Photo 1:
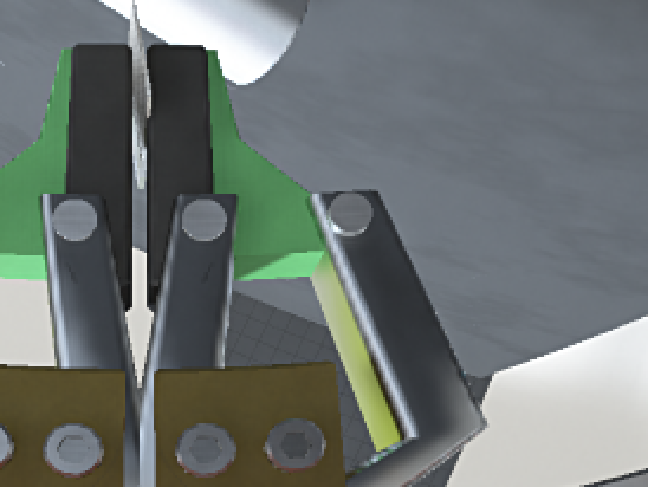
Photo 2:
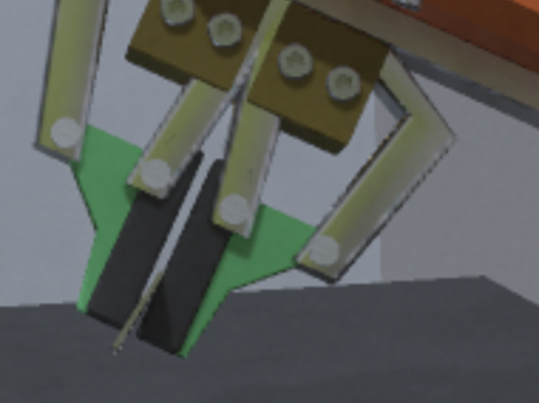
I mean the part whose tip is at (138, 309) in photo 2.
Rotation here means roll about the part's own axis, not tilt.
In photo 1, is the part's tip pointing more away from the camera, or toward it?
away
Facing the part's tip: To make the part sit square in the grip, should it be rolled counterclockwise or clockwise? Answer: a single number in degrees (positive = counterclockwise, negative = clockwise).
8
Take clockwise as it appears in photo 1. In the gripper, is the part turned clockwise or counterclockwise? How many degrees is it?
8° counterclockwise
